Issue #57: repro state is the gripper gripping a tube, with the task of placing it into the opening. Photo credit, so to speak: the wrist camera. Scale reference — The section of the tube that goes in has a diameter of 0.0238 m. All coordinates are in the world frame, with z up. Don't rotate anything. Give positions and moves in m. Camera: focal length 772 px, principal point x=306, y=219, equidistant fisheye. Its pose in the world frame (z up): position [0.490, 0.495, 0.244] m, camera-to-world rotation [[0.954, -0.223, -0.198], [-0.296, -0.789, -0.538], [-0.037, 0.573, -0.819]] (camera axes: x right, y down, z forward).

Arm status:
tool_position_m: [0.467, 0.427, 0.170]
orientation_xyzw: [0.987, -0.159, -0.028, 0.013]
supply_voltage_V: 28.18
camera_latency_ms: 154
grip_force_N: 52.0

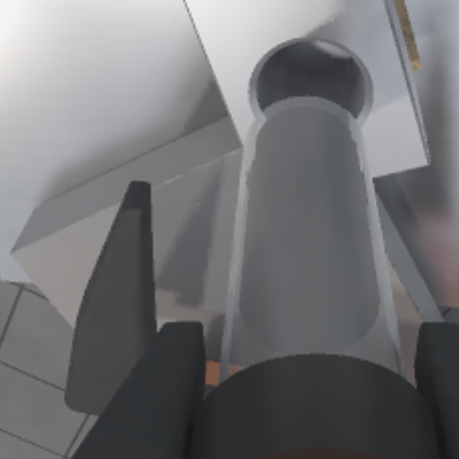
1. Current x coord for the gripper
0.467
